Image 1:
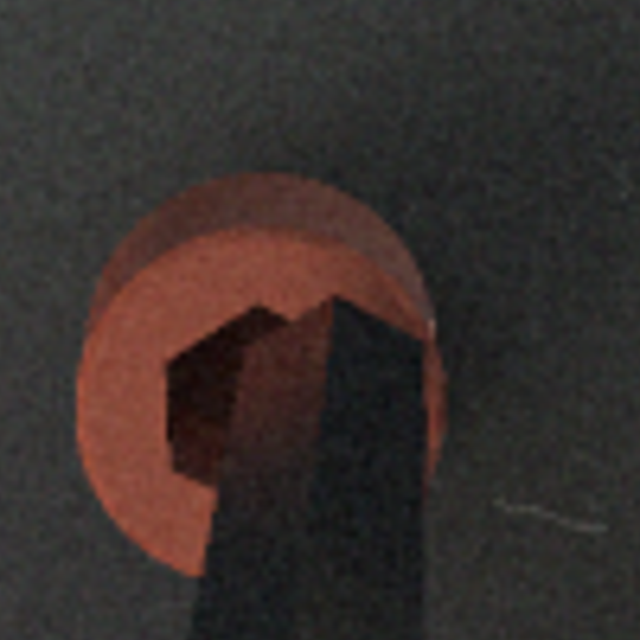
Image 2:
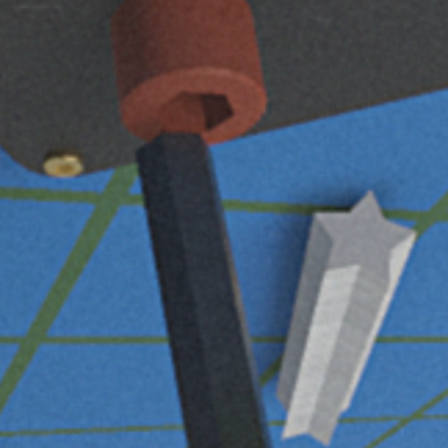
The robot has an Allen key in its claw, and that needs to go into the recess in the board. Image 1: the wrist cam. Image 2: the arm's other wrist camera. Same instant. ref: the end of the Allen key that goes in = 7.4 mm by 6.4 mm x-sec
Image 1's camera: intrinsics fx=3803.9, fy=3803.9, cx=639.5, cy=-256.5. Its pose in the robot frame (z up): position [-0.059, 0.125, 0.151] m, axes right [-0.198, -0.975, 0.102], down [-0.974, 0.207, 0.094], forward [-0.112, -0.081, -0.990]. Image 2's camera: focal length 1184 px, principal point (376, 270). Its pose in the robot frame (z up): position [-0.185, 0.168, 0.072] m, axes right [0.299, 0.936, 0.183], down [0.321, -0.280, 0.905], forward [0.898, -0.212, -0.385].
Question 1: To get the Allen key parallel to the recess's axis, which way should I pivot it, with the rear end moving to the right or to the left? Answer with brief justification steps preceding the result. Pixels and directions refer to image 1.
Leading end at (337, 392)
20 mm back along its center line: (319, 564)
If it were straight, that would be at (352, 562)
The difference has a component of 32.8 px to the left
At about 32.62 px/mm, that's 32.8 / 32.62 = 1.0 mm
Its rear end leans asin(1.0 / 20) = 3° that way, so its leading end points to the right
Final answer: Right
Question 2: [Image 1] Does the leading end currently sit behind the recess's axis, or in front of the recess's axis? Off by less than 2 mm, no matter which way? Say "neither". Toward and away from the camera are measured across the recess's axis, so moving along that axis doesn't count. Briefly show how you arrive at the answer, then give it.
Image 1: leading end at (337, 392), recess at (261, 410)
Image 2: leading end at (172, 148), recess at (194, 113)
Let g be the gap along the axis, d the offset away from image 1's camera, and s the offset to the right in image 1
s ≈ 2.8 mm
In image 1 it looks -0.6 mm out along the axis: 0.26 g + 0.96 d - 0.04 s = -0.6
In image 2 it looks 2.9 mm out along the axis: 0.85 g - 0.51 d + 0.11 s = 2.9
Solving: g = 2.4 mm, d = -1.1 mm
Final answer: neither
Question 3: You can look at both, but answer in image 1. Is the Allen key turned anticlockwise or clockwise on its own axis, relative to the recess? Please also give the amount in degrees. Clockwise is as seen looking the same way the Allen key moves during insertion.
1° clockwise
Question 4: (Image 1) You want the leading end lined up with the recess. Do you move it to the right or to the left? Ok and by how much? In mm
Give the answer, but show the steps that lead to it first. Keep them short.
Leading end at (337, 392), recess at (261, 410)
Gap along the axis ≈ 2.4 mm
Pushed straight in, it lands at (336, 374)
Its miss has a component of 76.1 px to the right
Scale that way ≈ 27.45 px/mm
Offset = 76.1 / 27.45 = 2.8 mm
Final answer: 2.8 mm left
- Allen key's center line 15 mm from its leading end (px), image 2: (200, 292)
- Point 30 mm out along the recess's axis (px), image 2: (239, 420)
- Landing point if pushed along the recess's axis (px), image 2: (169, 125)
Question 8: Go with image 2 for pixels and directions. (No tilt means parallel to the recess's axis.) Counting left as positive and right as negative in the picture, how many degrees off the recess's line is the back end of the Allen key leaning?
-3°
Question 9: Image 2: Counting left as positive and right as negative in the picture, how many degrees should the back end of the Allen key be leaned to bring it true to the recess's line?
3°
